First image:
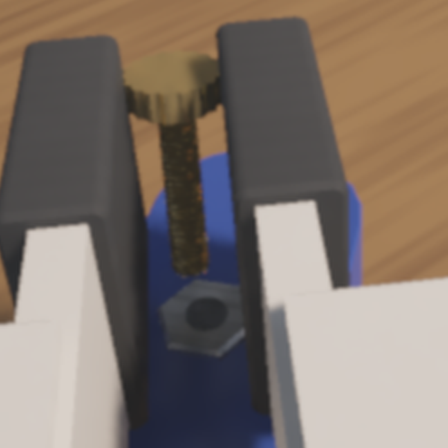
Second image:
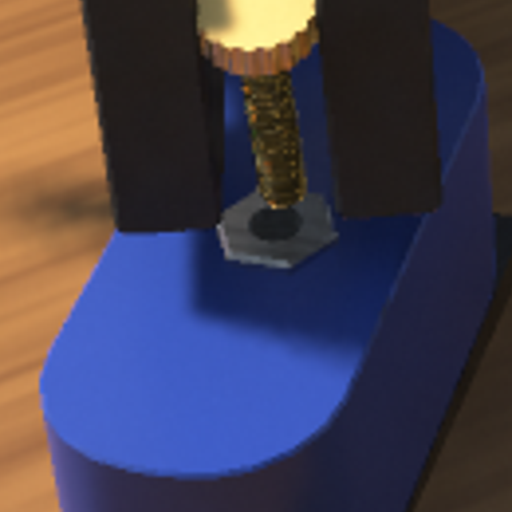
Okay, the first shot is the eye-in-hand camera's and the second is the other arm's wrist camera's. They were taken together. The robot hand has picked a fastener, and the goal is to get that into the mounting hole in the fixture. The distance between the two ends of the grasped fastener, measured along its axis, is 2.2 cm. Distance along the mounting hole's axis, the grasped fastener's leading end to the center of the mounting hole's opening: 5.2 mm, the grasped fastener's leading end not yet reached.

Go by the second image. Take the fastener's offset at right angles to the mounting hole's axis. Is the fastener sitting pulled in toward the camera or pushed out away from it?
Pulled in toward the camera, 2.0 mm.

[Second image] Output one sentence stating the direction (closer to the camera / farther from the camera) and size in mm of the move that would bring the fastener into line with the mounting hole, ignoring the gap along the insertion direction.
Move it 2.0 mm farther from the camera.

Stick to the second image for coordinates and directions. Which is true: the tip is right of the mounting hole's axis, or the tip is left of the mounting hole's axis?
right

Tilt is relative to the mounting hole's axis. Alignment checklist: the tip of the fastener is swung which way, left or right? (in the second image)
right

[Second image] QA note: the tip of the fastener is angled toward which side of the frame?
Right

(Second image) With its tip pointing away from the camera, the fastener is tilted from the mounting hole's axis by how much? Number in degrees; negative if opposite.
+9

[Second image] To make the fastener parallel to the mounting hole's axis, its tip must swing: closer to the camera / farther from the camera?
closer
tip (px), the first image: [191, 266]
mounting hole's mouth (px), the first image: [206, 313]
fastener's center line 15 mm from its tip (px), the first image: [178, 139]
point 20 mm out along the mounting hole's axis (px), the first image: [188, 167]
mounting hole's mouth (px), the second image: [275, 223]
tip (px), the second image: [283, 190]
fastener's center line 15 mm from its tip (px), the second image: [264, 68]
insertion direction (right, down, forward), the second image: [0.02, 0.78, 0.62]
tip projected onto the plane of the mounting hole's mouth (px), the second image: [288, 237]
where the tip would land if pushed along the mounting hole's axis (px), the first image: [195, 300]
